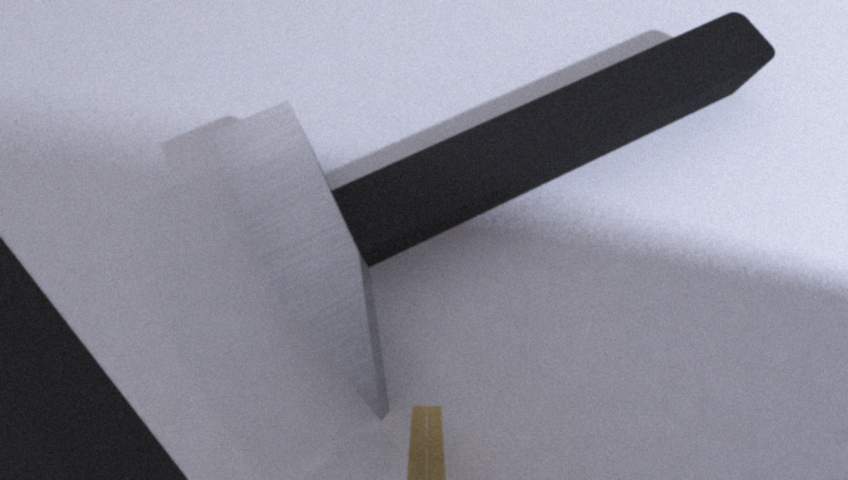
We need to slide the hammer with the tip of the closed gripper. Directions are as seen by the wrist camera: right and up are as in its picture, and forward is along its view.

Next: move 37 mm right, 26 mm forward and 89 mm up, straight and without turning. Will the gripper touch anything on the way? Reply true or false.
true
